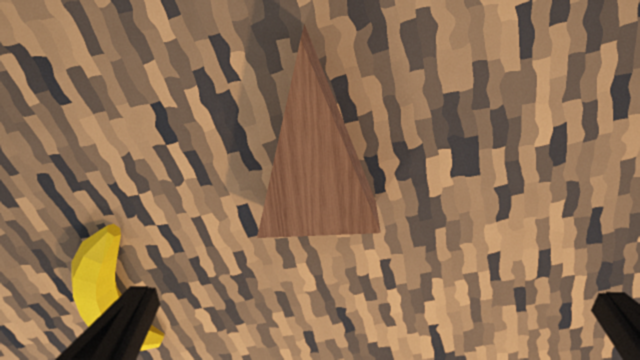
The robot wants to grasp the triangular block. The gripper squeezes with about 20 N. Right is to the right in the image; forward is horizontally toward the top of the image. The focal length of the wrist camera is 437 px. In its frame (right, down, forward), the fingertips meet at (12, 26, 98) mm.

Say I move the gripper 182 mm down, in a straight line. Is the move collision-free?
No.

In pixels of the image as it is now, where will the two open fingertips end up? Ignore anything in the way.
(264, 61) and (432, 61)
